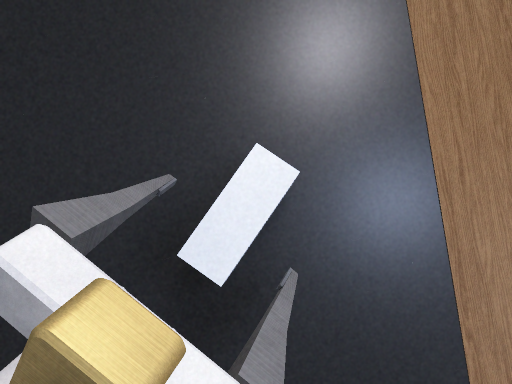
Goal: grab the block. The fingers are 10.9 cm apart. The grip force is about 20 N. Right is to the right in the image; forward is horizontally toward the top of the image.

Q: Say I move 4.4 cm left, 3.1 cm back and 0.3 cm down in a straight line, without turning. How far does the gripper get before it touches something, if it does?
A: All the way
